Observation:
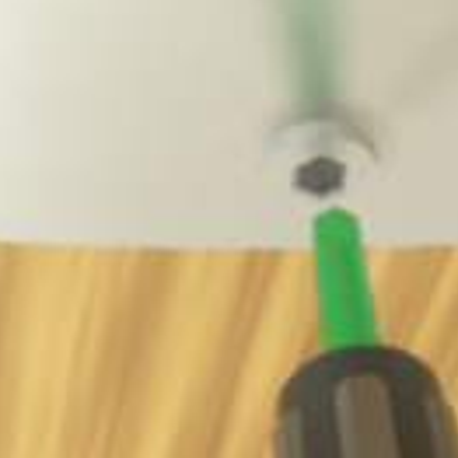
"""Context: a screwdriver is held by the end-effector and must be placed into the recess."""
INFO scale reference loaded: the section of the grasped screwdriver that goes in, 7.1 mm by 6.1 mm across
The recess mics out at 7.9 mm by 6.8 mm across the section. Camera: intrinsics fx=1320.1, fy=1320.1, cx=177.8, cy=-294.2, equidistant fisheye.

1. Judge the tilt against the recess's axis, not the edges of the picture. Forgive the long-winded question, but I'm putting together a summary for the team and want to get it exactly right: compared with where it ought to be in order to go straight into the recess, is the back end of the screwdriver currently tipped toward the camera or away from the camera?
Toward
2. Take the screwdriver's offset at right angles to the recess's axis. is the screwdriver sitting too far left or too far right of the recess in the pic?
too far right
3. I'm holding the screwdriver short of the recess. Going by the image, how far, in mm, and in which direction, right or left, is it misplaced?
1.0 mm, right
